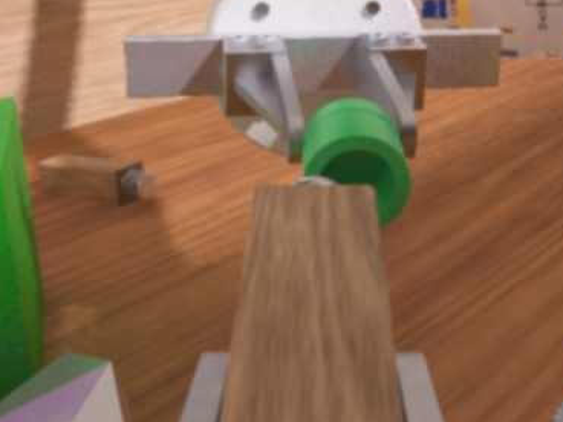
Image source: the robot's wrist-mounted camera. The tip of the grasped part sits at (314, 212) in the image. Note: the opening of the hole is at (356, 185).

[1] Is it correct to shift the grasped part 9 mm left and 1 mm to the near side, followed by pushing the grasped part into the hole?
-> Not yet. That move goes the wrong way. Tilt the grasped part's rear end 6° to the far side, pivoting on its tip. Move the grasped part 9 mm right and 1 mm to the near side. Then push it straight in.
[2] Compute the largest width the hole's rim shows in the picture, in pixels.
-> 79 px
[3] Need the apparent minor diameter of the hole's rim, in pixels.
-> 71 px
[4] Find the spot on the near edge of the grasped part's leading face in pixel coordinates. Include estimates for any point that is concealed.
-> (311, 177)
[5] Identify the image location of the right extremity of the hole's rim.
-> (395, 182)
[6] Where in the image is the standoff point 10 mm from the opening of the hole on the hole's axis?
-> (360, 207)
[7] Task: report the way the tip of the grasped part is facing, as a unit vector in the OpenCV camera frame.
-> [-0.03, -0.19, 0.98]
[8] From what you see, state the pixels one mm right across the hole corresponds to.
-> 4.8
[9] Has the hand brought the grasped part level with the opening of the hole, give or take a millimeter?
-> No
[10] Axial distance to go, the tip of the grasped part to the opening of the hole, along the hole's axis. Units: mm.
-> 9 mm
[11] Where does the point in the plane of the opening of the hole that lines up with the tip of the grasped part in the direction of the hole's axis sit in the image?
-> (313, 191)
